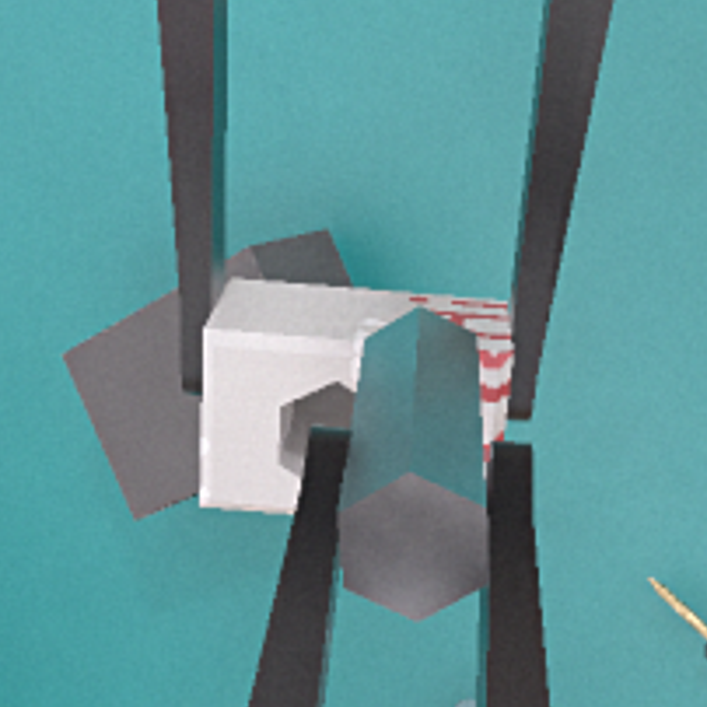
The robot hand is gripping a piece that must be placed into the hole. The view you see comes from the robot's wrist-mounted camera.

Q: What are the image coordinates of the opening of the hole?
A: (333, 439)

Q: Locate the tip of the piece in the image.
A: (422, 367)

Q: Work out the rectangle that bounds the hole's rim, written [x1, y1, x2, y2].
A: [278, 383, 389, 493]

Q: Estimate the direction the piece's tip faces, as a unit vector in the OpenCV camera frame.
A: [0.02, -0.43, 0.90]

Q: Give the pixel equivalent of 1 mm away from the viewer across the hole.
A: 7.3

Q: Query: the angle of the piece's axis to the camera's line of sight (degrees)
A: 21.2

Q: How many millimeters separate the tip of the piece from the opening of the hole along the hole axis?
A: 7.0 mm

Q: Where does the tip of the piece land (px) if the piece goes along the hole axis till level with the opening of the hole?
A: (423, 349)

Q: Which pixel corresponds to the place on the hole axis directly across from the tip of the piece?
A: (329, 460)

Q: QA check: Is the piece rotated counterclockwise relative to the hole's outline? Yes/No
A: Yes

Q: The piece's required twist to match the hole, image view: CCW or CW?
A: CW

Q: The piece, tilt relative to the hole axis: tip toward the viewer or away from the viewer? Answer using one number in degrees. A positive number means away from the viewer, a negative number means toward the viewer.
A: -2.4

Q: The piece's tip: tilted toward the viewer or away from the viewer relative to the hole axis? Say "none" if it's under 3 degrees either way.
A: none

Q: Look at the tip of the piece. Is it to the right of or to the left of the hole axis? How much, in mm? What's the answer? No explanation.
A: 9.5 mm right

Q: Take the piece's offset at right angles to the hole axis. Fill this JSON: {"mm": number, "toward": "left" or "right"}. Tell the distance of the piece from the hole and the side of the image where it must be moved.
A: {"mm": 9.5, "toward": "left"}

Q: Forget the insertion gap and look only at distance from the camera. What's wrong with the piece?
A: Too close to the camera.

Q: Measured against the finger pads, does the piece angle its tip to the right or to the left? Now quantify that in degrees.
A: 0.5 degrees left

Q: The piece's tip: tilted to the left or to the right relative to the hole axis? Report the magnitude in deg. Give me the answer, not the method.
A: 0.7 degrees left
